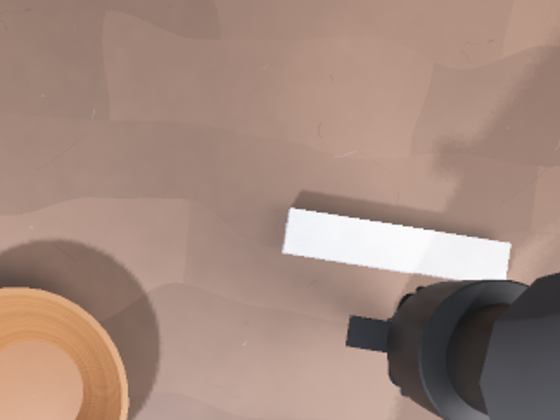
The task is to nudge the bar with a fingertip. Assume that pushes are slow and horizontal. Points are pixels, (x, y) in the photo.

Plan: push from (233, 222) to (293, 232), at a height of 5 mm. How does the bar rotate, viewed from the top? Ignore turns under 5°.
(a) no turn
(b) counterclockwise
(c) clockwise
a
